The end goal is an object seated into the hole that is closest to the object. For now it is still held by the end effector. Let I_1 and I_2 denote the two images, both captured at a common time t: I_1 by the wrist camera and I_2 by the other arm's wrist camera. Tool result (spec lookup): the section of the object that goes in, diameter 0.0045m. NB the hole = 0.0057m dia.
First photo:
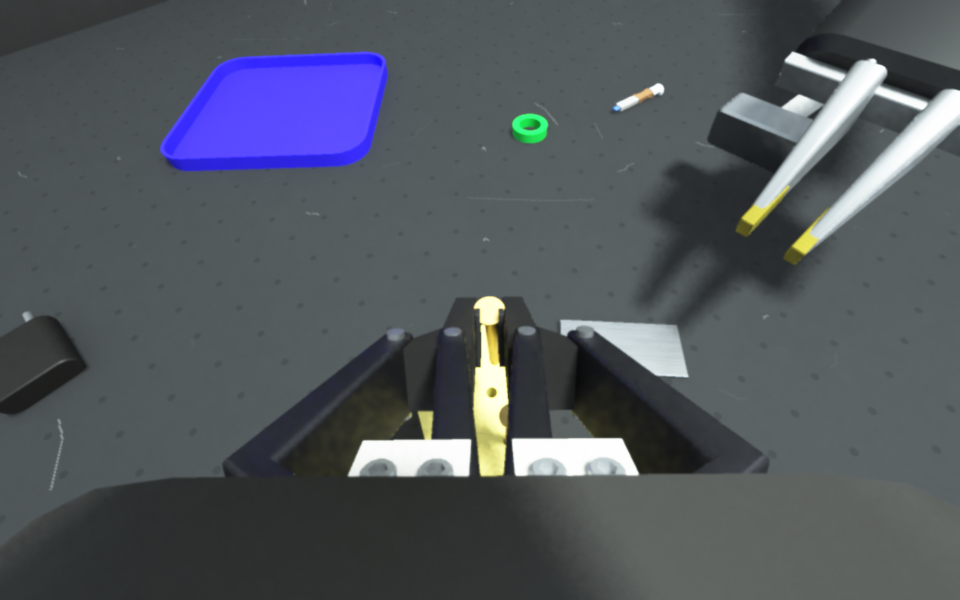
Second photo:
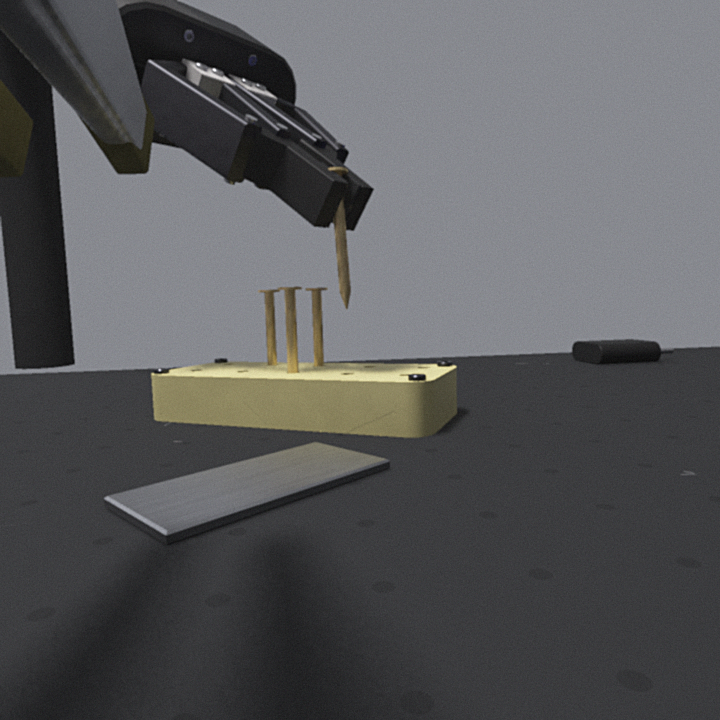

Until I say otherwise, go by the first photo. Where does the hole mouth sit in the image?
[491, 392]
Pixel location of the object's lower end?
[495, 365]
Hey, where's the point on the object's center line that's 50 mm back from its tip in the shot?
[489, 314]
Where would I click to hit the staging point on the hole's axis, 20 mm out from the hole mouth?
[491, 375]
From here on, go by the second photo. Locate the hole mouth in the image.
[347, 373]
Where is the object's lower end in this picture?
[346, 309]
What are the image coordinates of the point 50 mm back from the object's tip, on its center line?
[335, 179]
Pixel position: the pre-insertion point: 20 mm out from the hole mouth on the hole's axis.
[346, 323]
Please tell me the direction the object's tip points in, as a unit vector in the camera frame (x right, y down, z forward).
[0.08, 1.00, 0.01]
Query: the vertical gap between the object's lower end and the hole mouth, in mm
25.5 mm
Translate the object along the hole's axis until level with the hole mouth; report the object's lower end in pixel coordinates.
[348, 374]
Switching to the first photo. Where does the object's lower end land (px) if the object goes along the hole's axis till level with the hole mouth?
[495, 387]
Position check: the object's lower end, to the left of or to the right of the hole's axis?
Right
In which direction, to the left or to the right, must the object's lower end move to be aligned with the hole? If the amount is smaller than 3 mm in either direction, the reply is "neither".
neither
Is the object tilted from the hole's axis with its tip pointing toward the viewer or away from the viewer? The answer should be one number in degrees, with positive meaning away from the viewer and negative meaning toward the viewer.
6
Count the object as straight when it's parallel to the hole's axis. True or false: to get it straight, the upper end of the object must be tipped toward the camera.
False
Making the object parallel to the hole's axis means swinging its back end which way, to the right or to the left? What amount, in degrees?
Right, 2 degrees
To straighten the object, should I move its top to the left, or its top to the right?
Top to the right
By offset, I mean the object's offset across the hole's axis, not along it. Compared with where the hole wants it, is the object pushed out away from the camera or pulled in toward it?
Pushed out
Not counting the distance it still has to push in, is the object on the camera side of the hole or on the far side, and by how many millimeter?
On the far side, 2.3 mm.
